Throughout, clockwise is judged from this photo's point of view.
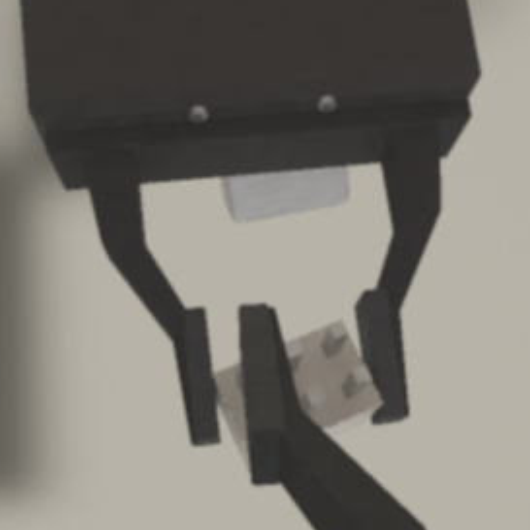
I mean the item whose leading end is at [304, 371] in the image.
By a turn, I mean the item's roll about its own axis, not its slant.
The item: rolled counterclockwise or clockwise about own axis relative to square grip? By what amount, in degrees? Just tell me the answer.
Counterclockwise, 17°
